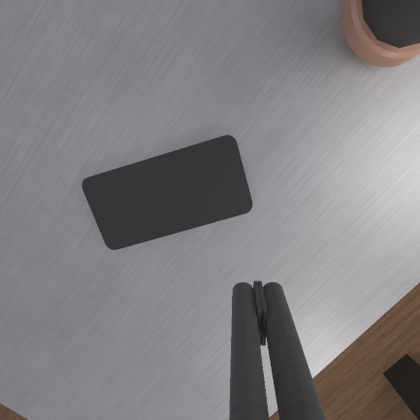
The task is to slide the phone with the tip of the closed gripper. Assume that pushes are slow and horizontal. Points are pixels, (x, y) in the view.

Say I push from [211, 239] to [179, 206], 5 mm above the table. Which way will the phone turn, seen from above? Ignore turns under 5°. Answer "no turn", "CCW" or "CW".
no turn
